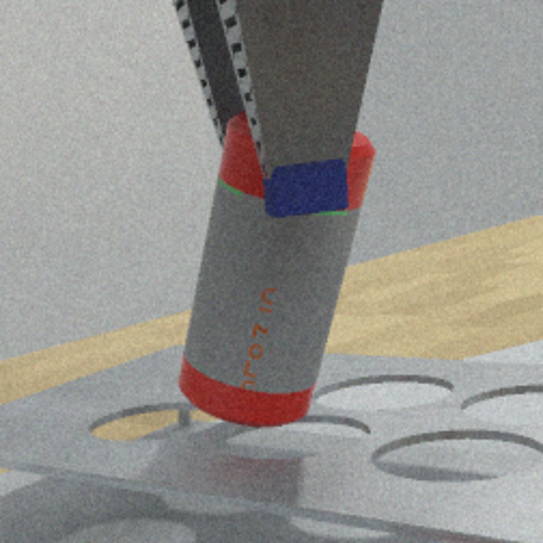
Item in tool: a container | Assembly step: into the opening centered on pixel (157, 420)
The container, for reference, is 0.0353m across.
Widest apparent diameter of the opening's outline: 139 px
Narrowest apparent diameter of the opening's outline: 35 px
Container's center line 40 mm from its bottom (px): x=275, y=254
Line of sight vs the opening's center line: 75.2 degrees
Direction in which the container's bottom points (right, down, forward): [-0.17, 0.86, 0.48]
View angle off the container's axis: 66.6 degrees
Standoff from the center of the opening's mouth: 8 mm
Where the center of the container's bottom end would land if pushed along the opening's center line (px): x=244, y=427
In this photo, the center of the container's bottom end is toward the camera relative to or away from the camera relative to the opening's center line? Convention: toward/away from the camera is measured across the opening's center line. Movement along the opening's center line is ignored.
Toward
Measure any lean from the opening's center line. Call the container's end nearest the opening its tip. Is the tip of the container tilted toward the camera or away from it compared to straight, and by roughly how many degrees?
Away from the camera, 11.0°
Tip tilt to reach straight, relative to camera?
11.0° toward the camera.
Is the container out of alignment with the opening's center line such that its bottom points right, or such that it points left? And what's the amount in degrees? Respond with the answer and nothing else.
Left, 16.0 degrees
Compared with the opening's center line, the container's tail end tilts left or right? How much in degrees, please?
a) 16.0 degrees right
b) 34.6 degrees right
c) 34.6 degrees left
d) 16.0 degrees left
a
